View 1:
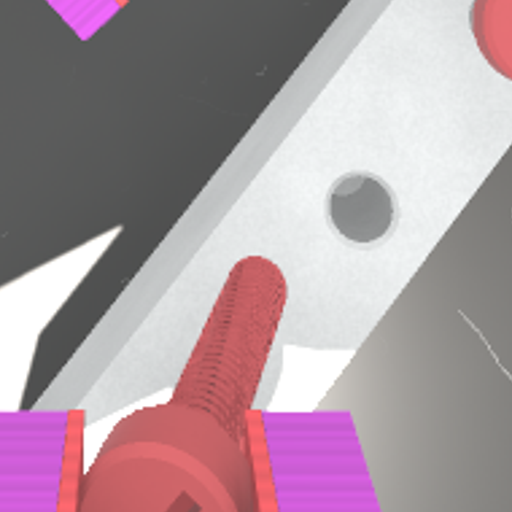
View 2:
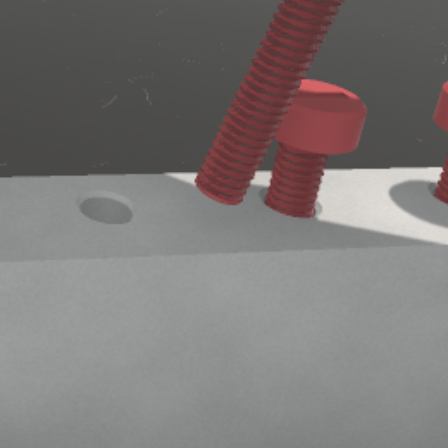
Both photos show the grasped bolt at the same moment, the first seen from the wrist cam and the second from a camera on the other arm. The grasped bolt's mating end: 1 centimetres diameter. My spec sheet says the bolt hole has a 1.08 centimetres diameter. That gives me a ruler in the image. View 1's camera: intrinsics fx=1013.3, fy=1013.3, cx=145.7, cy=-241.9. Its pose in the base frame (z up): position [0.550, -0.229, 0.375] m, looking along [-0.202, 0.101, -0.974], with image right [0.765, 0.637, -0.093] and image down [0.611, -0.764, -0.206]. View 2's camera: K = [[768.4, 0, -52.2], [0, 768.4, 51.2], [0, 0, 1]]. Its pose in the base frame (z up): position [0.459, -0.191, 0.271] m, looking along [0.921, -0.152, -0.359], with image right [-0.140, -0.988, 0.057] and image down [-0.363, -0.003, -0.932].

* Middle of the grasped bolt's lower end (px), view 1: [258, 285]
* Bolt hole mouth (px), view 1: [361, 210]
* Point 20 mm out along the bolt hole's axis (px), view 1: [376, 239]
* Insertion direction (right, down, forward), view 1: [0.09, 0.21, 0.97]
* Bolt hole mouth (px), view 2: [106, 206]
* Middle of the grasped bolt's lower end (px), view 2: [217, 191]
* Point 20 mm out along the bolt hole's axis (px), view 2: [119, 120]
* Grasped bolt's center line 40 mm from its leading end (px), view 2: [307, 10]
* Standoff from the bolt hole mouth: 7.6 mm
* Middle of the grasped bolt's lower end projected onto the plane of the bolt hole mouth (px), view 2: [210, 223]
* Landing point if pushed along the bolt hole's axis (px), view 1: [257, 272]
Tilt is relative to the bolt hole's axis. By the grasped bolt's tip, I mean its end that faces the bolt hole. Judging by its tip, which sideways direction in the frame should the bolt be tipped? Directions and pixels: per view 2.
Right
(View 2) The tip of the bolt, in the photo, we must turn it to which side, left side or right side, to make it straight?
right
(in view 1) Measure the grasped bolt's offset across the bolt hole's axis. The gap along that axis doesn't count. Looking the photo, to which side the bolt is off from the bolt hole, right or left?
Left
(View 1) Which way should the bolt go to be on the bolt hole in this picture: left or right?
right
